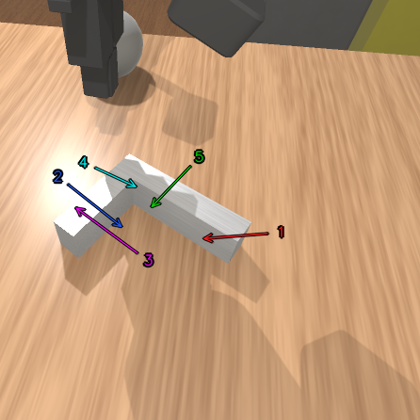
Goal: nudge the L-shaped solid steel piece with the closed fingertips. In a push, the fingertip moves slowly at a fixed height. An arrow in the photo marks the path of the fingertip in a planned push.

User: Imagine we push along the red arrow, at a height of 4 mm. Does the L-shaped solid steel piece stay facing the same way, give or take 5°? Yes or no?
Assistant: No
